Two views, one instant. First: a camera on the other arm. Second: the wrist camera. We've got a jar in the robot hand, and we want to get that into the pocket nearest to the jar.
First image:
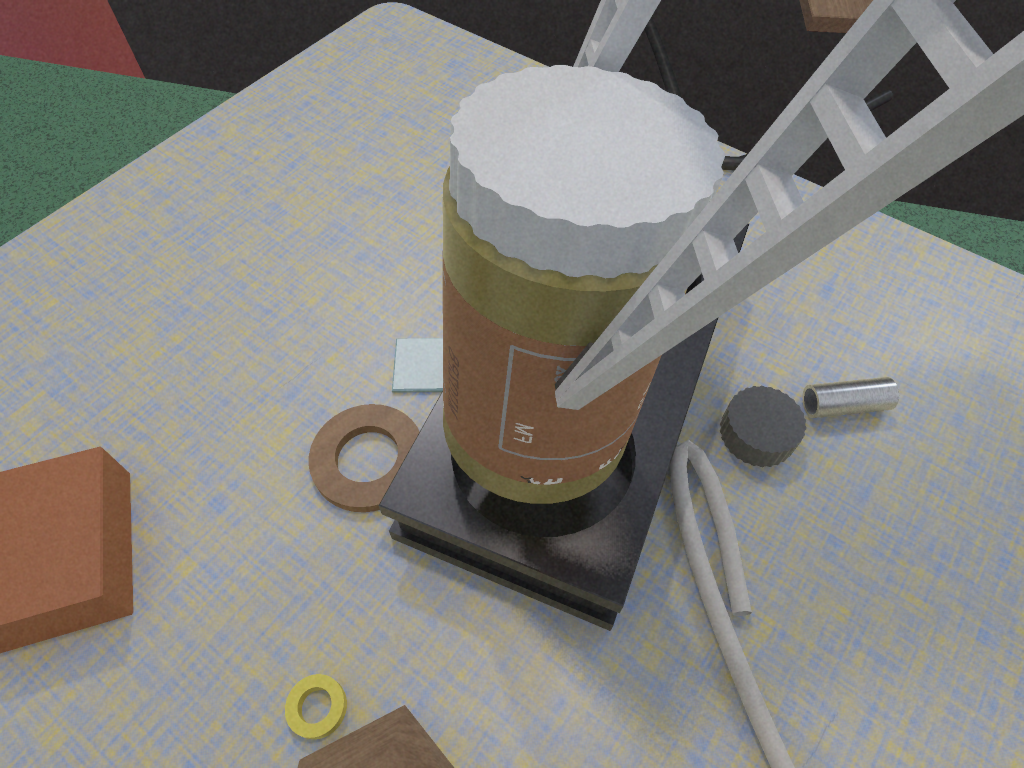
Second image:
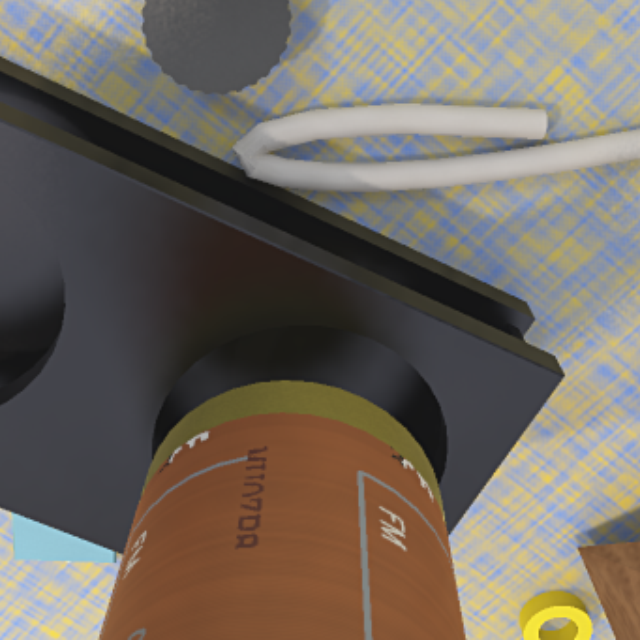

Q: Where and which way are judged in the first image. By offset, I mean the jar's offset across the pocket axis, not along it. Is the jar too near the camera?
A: No

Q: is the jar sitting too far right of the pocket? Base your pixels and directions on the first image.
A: no

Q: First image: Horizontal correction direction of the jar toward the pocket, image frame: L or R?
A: R

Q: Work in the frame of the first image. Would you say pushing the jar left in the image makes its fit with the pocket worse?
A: Yes

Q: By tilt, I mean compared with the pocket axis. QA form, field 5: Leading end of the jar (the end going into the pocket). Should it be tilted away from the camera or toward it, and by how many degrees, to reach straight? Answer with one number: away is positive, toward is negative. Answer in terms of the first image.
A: 5°

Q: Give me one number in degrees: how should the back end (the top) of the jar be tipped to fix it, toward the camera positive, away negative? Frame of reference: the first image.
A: +5°

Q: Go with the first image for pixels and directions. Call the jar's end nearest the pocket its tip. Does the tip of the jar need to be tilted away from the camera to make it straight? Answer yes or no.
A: yes

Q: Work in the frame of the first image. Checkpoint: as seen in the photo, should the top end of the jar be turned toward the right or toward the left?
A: left

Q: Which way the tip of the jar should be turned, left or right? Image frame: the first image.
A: It should be turned to the right.
